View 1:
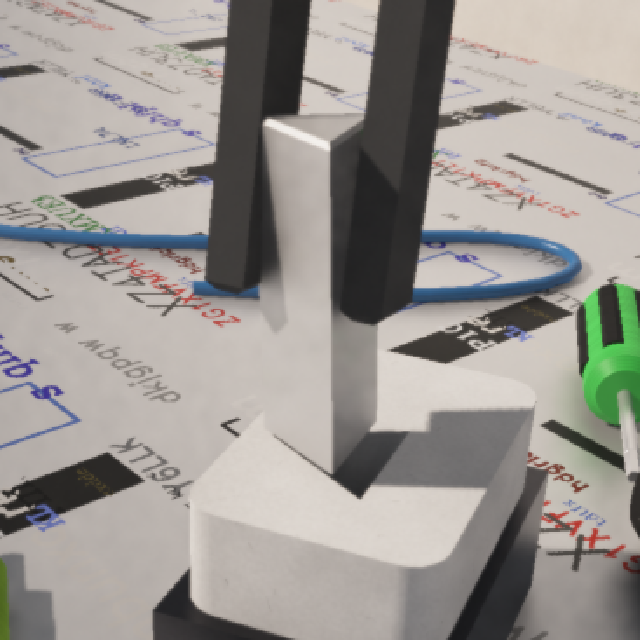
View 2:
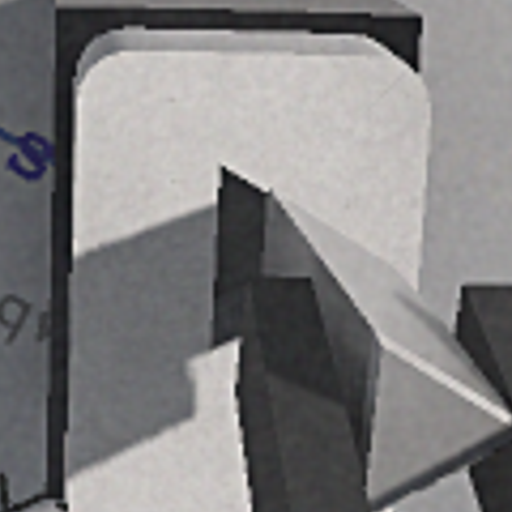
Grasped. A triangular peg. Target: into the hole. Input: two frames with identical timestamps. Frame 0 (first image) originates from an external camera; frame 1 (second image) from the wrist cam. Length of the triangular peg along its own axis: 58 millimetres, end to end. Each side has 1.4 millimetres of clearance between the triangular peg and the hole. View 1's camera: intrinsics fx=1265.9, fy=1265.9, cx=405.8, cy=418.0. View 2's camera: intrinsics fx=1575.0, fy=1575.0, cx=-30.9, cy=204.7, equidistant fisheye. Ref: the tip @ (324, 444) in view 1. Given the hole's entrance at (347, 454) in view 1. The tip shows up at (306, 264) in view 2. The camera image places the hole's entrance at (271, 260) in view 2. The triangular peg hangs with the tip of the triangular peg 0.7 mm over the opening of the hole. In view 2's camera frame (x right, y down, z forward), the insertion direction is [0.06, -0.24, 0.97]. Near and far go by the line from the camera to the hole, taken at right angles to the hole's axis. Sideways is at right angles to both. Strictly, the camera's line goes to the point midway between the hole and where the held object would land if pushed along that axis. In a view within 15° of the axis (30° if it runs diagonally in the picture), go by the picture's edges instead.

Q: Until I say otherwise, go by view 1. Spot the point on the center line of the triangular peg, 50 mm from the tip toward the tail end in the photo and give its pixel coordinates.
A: (321, 171)
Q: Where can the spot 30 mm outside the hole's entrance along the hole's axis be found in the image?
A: (356, 299)
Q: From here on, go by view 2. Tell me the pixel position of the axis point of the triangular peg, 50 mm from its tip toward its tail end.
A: (403, 405)
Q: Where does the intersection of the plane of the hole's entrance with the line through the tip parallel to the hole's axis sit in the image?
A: (305, 262)
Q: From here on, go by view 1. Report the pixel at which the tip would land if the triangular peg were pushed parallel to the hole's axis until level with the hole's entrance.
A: (324, 447)
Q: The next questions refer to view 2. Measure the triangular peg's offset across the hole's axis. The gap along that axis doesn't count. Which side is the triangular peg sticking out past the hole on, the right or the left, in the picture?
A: right
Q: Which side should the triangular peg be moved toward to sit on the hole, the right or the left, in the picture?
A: left
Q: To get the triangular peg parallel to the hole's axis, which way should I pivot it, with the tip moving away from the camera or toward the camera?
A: Away
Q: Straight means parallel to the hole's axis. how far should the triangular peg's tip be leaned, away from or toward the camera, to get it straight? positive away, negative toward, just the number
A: +1.6°
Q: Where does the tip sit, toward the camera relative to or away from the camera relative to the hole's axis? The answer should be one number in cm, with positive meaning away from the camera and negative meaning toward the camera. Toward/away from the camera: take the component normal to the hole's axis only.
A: 0.23
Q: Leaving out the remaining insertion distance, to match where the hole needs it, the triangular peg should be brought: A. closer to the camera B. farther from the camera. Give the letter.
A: A
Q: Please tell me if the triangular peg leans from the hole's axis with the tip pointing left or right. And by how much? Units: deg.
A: Left, 2.7°
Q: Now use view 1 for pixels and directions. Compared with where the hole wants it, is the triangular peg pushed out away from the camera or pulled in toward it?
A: Pushed out
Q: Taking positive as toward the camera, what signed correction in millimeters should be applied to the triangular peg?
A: +1.8 mm
